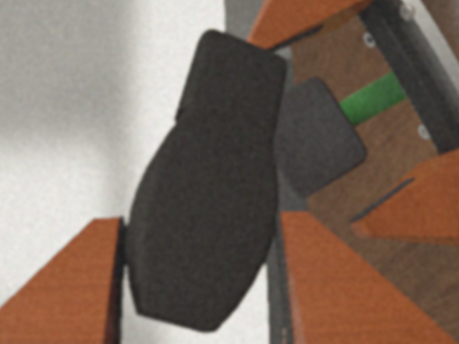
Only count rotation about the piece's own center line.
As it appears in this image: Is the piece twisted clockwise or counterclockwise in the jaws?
Clockwise
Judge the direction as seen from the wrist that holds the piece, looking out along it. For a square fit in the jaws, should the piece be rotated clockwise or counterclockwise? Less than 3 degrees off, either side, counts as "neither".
Counterclockwise
